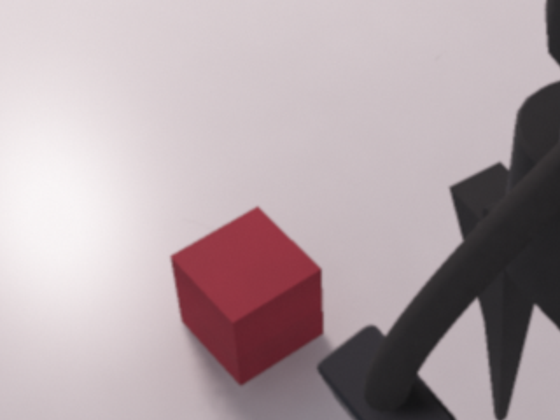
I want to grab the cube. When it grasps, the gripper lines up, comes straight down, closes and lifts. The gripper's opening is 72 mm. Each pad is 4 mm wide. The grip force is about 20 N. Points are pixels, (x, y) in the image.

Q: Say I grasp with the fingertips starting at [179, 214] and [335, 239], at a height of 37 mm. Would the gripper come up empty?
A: Yes.
